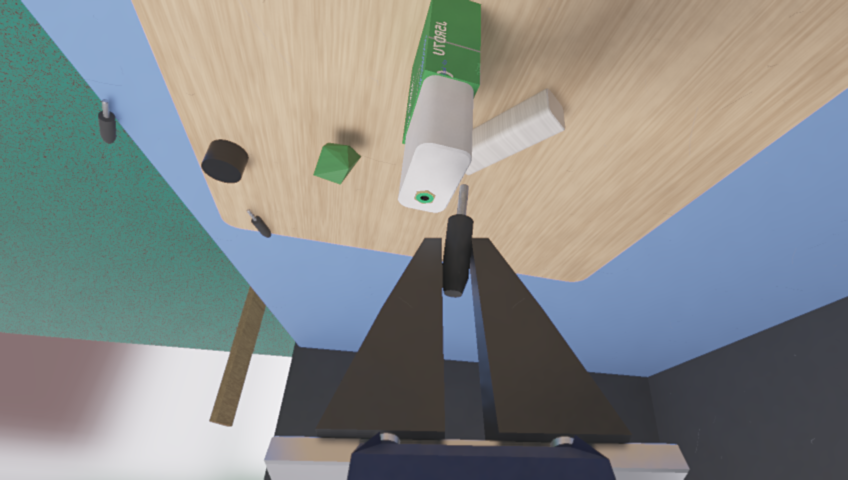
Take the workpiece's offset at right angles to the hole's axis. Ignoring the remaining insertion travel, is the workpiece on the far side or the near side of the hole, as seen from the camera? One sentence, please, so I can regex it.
It is on the near side.
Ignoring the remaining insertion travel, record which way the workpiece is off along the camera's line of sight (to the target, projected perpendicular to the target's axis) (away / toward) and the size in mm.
Toward, 22 mm
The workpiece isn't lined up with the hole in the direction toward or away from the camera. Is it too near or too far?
Too near
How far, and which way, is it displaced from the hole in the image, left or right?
18 mm right
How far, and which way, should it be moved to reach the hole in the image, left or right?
18 mm left
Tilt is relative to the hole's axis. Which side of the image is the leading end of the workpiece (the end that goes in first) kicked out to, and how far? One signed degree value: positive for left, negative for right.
-3.3°
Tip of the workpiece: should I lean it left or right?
Left.
